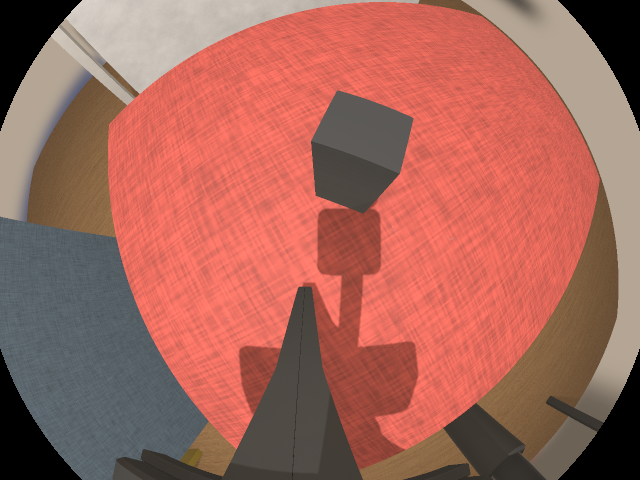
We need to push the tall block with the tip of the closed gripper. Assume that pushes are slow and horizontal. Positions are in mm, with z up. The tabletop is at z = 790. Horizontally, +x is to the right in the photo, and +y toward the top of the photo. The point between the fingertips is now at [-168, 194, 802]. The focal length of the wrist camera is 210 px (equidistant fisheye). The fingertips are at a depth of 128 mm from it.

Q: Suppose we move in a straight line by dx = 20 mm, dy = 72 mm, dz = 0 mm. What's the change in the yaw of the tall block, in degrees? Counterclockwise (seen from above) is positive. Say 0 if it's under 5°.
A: -20

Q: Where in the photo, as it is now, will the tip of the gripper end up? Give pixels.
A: [336, 178]
